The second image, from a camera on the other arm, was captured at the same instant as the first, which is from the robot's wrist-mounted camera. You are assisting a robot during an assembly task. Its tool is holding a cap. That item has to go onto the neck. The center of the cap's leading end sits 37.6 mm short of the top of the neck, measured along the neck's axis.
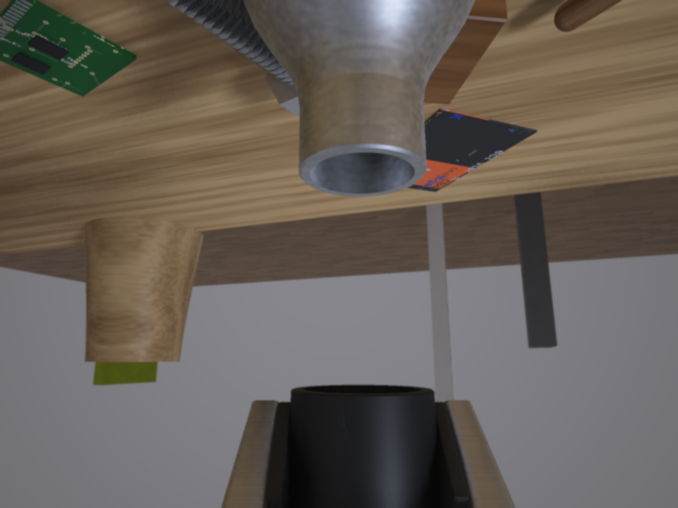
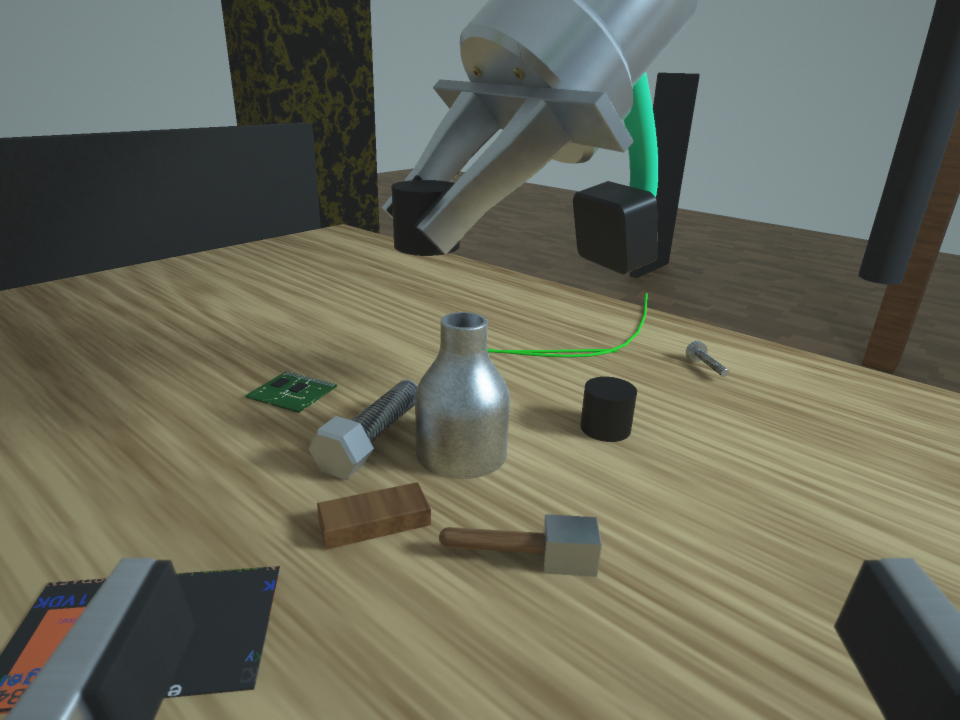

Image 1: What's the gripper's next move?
Move the cap 0.6 mm right and 19.3 mm toward the camera. Then guide it straight on.

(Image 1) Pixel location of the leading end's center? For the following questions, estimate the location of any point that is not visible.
[361, 388]

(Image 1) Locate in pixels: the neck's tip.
[362, 175]

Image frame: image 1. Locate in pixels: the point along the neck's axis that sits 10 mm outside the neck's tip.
[362, 229]

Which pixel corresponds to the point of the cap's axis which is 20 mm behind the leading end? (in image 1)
[363, 497]

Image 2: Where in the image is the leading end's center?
[427, 246]

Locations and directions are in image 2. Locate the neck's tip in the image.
[464, 320]

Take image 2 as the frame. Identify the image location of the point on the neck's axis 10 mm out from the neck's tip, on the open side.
[464, 300]

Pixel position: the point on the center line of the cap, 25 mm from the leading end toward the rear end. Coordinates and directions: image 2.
[426, 188]

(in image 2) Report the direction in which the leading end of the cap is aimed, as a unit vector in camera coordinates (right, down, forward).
[-0.02, 0.90, 0.43]

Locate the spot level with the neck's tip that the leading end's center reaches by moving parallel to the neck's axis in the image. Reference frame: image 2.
[427, 327]

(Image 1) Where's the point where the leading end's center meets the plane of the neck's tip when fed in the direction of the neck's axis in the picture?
[359, 210]

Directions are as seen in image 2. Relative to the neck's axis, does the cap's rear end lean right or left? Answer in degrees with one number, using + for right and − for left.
-1
